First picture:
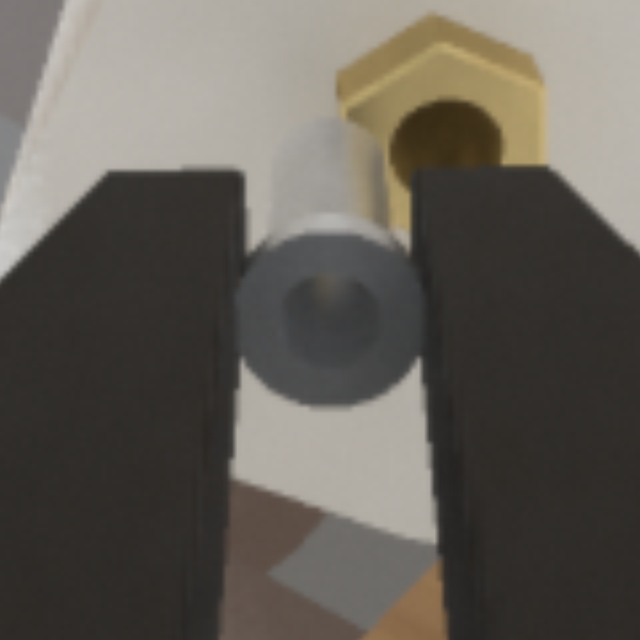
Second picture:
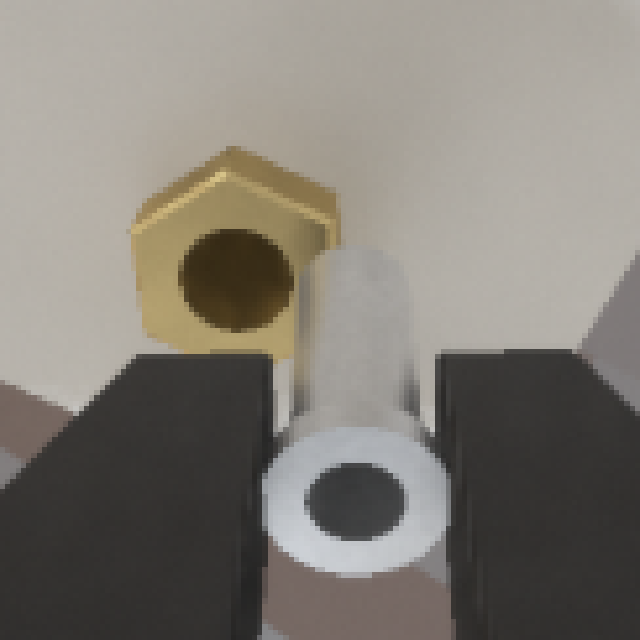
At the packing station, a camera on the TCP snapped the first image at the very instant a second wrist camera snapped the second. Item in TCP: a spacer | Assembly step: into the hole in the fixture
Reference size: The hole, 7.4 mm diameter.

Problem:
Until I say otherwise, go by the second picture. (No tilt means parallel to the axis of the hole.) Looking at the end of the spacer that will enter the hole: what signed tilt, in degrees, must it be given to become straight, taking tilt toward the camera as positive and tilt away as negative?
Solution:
-6°

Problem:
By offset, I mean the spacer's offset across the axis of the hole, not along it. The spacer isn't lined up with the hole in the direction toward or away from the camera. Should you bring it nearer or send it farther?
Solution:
Farther

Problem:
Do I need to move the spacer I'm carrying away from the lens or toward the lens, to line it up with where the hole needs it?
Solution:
I need to move it away from the lens.

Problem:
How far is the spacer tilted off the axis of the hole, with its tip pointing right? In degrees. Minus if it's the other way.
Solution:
-4
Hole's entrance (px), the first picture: [446, 150]
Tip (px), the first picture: [328, 171]
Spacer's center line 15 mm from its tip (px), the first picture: [329, 279]
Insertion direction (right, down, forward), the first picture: [-0.05, -0.38, 0.93]
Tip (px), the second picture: [354, 294]
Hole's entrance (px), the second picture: [236, 280]
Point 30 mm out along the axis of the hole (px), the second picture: [152, 564]
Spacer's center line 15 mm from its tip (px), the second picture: [355, 444]
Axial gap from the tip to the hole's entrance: 2 mm
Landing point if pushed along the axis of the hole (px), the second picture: [355, 280]
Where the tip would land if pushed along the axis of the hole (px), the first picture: [326, 156]

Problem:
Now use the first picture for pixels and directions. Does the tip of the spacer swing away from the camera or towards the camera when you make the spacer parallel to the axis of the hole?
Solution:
Towards

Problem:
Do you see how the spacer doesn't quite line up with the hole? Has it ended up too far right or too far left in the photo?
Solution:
It's ended up too far left.

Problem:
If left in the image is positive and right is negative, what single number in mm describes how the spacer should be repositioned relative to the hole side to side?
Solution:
-8 mm
